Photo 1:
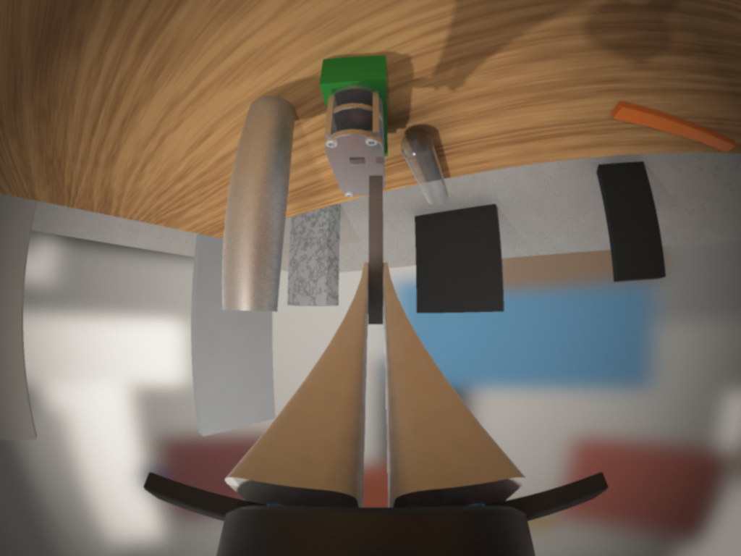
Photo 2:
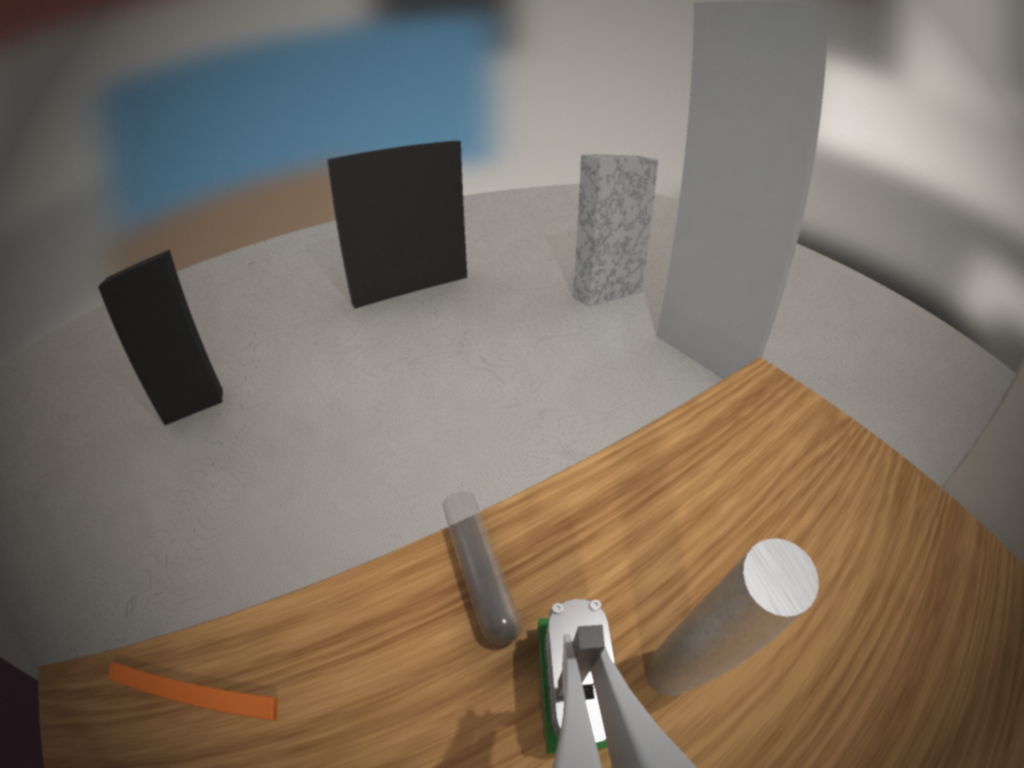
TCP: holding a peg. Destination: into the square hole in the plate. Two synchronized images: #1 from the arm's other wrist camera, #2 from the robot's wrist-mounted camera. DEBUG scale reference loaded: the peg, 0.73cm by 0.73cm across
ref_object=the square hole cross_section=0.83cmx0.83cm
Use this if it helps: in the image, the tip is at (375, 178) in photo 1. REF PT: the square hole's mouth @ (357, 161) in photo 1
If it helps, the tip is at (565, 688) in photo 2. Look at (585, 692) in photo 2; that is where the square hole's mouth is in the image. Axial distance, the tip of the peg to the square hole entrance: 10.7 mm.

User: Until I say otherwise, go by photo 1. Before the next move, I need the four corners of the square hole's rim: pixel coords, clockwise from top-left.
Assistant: (349, 157), (364, 157), (365, 164), (351, 164)
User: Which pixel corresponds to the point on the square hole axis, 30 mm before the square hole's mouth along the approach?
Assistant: (356, 210)
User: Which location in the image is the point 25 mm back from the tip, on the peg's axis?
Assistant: (375, 221)
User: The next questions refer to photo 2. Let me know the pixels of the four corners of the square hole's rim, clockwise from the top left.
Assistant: (575, 685), (592, 683), (594, 699), (577, 701)
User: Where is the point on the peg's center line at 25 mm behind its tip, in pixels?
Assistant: (571, 676)
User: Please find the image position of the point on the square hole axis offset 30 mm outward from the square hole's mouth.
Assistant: (595, 680)
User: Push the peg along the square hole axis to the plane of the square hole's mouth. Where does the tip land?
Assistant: (563, 692)
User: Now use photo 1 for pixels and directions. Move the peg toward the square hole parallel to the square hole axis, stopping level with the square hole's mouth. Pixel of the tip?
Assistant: (375, 161)
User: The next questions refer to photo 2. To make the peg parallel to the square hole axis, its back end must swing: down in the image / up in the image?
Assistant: Down
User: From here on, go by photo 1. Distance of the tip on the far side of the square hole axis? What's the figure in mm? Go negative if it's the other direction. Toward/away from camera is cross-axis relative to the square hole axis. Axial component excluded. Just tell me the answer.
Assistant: 0.3
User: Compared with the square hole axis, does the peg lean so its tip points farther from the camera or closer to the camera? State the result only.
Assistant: Closer
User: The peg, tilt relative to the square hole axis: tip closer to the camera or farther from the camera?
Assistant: Closer
